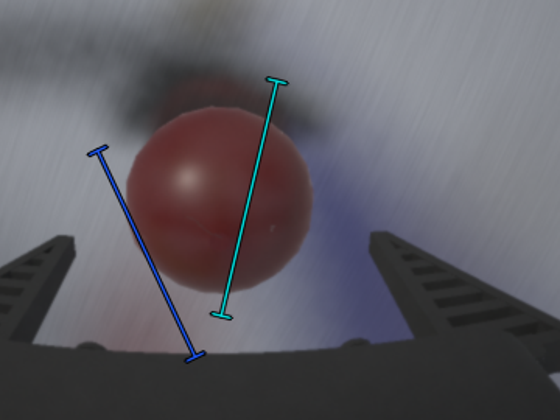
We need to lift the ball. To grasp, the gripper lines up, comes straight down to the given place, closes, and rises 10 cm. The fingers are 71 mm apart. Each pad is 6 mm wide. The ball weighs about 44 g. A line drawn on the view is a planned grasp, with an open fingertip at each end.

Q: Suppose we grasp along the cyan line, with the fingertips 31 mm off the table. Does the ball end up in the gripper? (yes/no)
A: yes
